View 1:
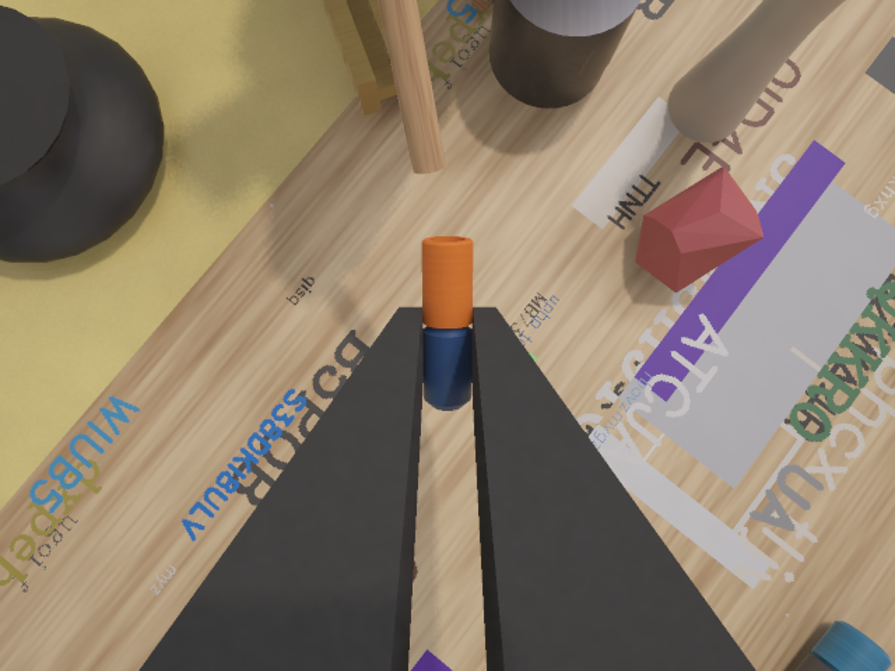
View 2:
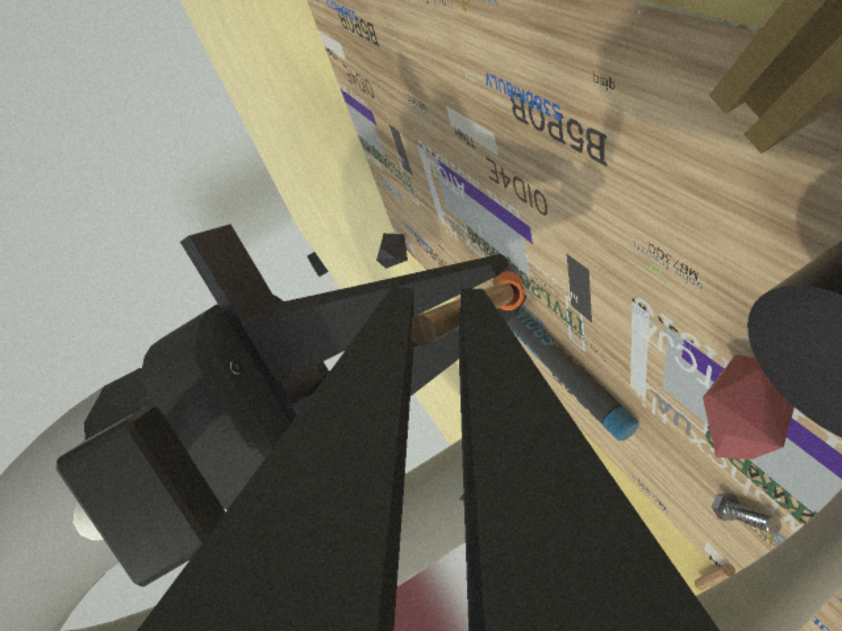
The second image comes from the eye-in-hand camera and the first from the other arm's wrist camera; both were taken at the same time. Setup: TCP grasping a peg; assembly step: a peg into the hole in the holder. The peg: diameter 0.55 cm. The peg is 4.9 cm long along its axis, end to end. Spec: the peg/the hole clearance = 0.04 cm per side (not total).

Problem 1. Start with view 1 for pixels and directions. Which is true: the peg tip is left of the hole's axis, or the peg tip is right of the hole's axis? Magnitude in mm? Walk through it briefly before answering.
Tip at [429, 168], hole at [447, 239]
Gap along the axis ≈ 11.6 mm
Pushed straight in, it lands at [430, 239]
Its miss has a component of 17.3 px left
Scale that way ≈ 5.87 px/mm
Offset = 17.3 / 5.87 = 2.9 mm
=> 2.9 mm left
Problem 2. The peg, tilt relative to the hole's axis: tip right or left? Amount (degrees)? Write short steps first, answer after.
Tip at [429, 168]
20 mm back along its center line: [403, 34]
If it were straight, that would be at [428, 34]
The difference has a component of 23.6 px left
At about 6.63 px/mm, that's 23.6 / 6.63 = 3.6 mm
Its rear end leans asin(3.6 / 20) = 10° that way, so its tip points right
=> 10 deg right
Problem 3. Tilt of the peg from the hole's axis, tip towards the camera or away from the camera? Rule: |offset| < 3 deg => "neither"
Away
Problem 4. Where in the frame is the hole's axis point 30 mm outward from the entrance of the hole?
[447, 45]
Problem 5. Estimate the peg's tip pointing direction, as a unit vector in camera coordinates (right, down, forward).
[0.17, 0.84, 0.51]
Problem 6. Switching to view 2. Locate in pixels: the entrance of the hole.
[508, 294]
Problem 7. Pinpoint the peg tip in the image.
[502, 293]
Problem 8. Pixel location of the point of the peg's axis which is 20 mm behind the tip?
[476, 305]
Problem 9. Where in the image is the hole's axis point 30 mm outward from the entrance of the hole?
[510, 319]
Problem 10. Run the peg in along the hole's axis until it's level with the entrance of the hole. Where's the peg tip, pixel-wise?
[502, 285]
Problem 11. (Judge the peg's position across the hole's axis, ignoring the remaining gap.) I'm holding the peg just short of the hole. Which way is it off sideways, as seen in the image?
Left.
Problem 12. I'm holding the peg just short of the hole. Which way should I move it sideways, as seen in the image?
Right.
